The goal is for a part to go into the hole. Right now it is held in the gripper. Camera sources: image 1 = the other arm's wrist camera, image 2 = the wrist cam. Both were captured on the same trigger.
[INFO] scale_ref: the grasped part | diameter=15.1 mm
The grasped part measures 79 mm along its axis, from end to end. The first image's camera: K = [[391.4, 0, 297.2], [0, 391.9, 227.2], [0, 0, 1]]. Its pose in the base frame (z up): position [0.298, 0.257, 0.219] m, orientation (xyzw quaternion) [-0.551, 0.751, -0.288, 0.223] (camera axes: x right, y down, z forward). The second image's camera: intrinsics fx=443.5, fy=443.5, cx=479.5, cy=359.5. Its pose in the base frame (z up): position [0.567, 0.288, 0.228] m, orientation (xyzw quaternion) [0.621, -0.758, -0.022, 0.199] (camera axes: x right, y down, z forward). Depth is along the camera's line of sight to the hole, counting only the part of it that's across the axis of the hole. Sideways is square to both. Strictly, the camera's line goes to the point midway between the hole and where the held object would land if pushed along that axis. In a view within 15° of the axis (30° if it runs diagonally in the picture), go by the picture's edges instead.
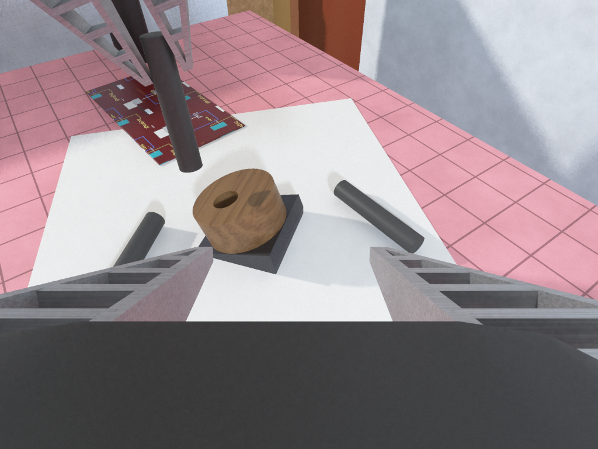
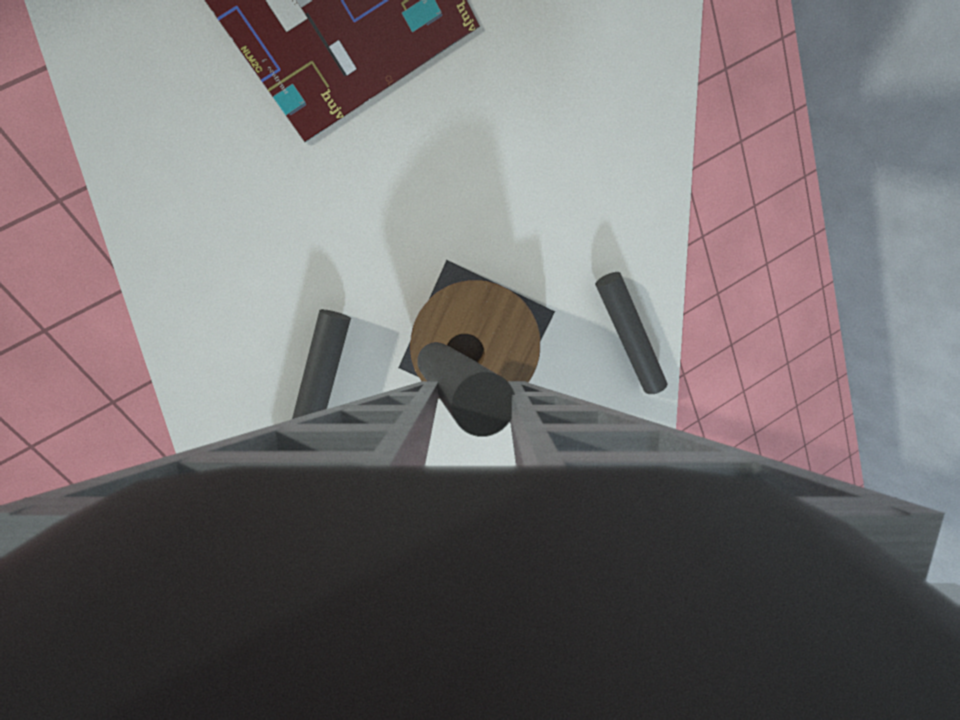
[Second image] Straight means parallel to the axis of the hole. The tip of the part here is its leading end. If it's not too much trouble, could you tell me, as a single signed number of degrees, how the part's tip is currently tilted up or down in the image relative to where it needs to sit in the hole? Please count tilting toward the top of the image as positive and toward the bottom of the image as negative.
-2°

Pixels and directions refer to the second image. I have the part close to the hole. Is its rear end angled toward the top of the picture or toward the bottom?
Top

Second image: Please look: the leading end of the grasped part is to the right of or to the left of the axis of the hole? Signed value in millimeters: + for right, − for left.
-10

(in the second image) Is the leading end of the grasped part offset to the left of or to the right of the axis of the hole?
left

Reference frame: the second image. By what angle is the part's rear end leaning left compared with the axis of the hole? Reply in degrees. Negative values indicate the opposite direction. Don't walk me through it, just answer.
-13

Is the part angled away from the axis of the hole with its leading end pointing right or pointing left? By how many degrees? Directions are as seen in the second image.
left, 13°

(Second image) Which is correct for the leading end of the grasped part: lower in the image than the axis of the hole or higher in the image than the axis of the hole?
higher
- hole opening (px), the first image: (225, 199)
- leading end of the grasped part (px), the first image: (191, 166)
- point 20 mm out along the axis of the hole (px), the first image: (212, 176)
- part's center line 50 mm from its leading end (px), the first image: (169, 89)
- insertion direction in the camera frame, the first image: [0.30, 0.71, 0.63]
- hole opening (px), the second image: (464, 353)
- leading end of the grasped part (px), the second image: (436, 360)
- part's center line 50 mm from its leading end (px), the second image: (460, 382)
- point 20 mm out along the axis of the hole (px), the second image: (463, 360)
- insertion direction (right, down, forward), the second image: [0.00, -0.16, 0.99]
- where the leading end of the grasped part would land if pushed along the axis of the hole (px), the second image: (442, 350)
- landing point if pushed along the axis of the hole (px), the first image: (212, 202)

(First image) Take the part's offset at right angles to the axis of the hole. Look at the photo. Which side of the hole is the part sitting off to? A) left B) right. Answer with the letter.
A

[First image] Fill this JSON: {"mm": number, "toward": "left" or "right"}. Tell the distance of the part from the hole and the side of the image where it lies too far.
{"mm": 9, "toward": "left"}
